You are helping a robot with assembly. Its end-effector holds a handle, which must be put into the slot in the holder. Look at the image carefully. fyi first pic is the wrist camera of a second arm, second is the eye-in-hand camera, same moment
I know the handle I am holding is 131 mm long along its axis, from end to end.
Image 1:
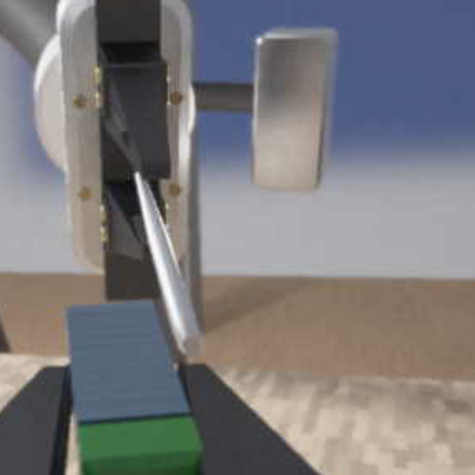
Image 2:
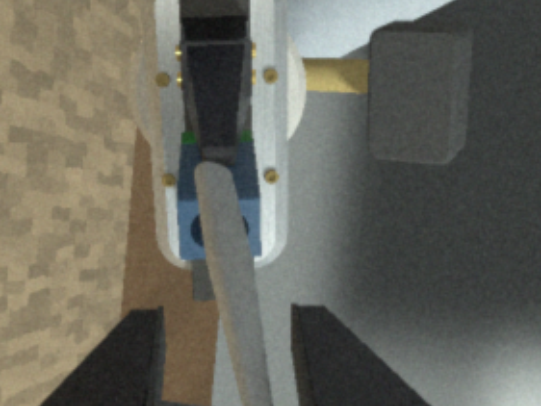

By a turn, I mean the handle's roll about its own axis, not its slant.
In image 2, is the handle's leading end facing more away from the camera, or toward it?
Away
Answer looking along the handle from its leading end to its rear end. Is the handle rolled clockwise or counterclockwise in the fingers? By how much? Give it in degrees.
Counterclockwise, 19°
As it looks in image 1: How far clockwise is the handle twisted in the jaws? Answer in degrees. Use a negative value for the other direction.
-19
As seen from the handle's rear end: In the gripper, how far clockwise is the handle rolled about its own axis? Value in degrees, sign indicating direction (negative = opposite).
19
